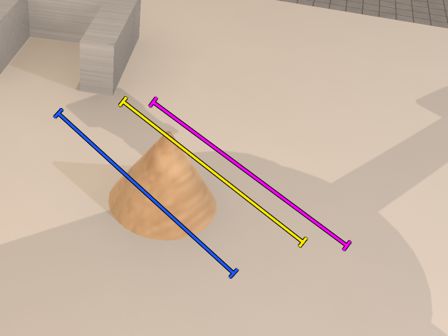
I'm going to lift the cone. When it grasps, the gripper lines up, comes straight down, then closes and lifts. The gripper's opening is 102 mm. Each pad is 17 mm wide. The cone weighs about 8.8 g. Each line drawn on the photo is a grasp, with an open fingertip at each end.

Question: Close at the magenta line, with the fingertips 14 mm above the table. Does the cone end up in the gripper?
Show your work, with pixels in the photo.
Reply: Open fingertips: [153, 102] and [346, 245]
Way in: clear.
Between the pads: nothing. They close 5 mm to the side of it.
Answer: No.
